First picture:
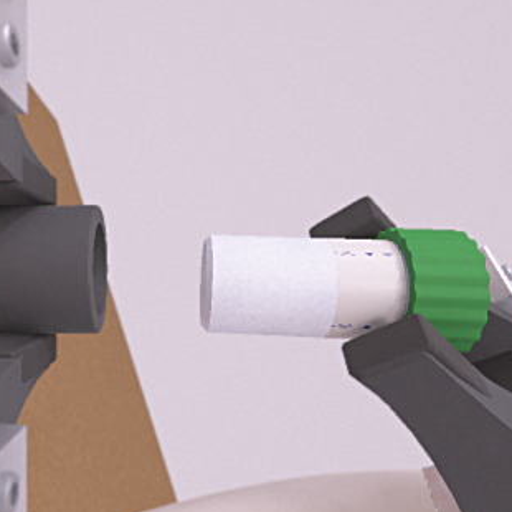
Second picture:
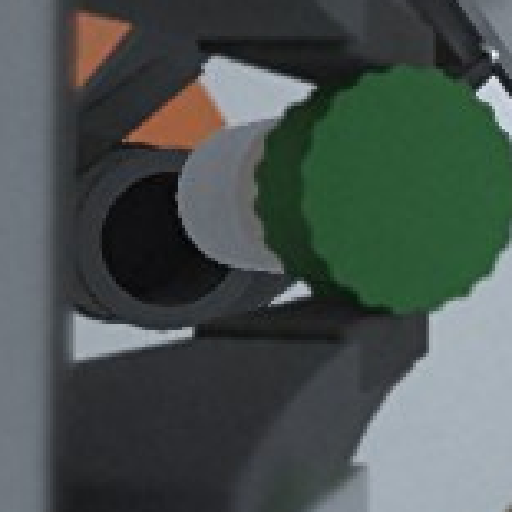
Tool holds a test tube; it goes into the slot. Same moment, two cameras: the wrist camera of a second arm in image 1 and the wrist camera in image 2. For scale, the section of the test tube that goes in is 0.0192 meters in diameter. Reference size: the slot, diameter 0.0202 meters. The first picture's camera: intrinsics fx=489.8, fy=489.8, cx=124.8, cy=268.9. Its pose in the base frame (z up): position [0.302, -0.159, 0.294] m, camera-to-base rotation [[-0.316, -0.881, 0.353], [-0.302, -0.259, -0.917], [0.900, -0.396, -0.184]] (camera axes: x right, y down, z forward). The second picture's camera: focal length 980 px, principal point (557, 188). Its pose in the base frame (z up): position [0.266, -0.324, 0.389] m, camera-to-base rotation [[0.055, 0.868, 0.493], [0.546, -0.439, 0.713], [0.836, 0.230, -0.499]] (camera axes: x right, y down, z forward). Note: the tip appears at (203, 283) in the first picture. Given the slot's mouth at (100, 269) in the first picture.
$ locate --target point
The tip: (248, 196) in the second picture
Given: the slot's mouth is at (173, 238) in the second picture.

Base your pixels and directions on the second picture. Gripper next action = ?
Move the test tube 6.8 mm down in the image and 2.5 mm toward the camera. Then guide it straight in.

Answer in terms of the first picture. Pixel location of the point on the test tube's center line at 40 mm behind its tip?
(414, 291)

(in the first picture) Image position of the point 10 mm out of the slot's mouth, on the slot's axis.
(146, 269)

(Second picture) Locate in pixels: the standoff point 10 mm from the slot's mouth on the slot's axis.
(195, 242)

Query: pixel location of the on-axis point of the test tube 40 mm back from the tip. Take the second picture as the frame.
(387, 190)

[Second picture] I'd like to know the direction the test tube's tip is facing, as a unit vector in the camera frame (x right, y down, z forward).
[-0.60, 0.02, 0.80]

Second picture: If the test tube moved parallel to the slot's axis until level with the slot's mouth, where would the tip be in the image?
(195, 194)

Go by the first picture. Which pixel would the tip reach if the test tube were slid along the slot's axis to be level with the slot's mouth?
(95, 282)

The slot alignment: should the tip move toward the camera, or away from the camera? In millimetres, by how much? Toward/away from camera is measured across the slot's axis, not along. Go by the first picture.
Away, 6.7 mm

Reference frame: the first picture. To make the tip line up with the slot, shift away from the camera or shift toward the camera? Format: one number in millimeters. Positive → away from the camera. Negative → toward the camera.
6.7
